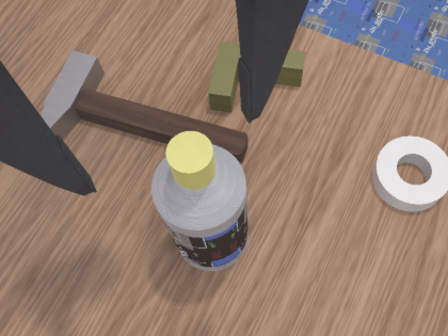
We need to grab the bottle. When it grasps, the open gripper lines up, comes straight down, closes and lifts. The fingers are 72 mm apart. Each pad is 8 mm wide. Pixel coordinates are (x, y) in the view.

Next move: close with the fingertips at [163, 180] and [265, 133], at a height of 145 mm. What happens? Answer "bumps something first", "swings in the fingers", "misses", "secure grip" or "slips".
secure grip
